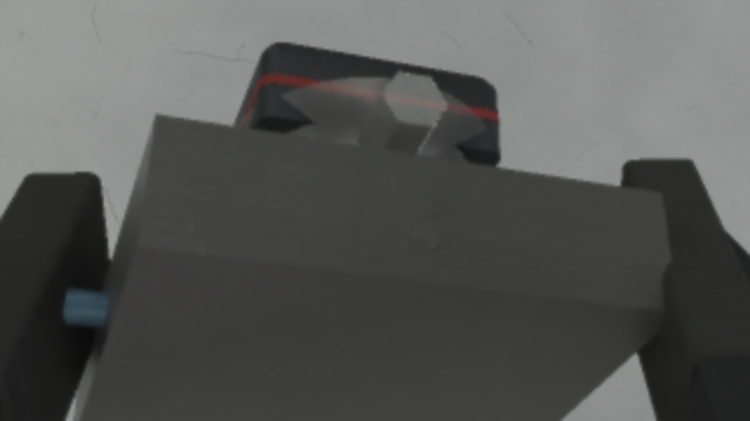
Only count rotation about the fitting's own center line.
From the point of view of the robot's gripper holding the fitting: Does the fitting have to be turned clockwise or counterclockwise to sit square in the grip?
Counterclockwise
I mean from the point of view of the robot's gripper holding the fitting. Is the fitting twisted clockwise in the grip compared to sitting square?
Yes
